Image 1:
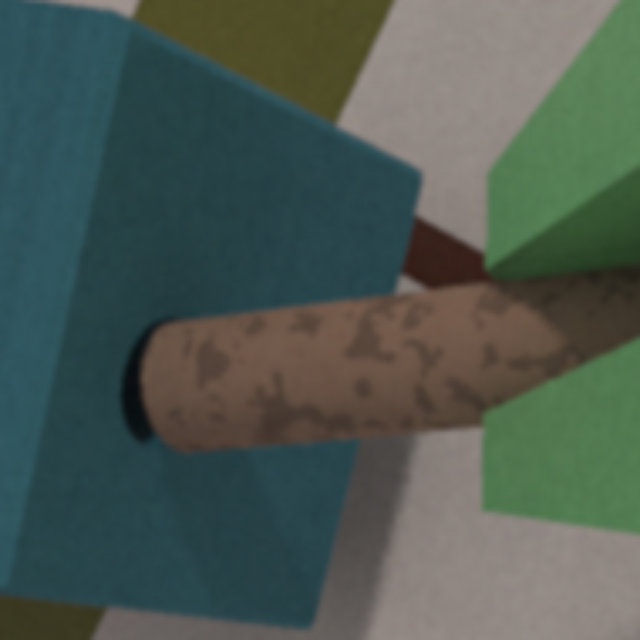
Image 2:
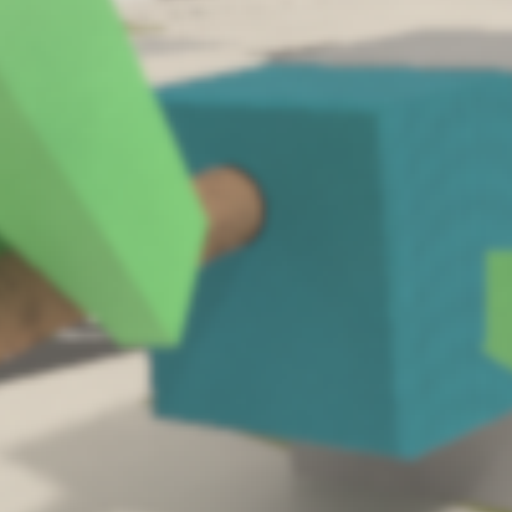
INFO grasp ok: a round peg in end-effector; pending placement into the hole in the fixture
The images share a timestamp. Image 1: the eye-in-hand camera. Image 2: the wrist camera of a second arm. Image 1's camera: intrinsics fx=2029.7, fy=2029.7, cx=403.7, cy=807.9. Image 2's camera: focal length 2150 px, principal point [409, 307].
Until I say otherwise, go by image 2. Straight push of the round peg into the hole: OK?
Not yet. Swing the round peg's back end 4° up in the image and 15° away from the camera, pivoting on its tip. Then push it straight in.
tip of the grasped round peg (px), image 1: [181, 387]
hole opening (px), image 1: [163, 383]
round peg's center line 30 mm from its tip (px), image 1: [609, 342]
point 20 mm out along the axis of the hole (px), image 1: [422, 447]
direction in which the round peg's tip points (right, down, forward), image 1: [-0.86, -0.02, 0.51]
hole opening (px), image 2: [234, 205]
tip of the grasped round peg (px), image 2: [225, 208]
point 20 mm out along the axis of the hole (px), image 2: [98, 243]
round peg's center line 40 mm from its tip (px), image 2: [26, 295]
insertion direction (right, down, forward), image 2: [0.58, -0.22, 0.78]
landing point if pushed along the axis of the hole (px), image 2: [234, 205]
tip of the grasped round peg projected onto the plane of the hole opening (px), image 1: [164, 383]
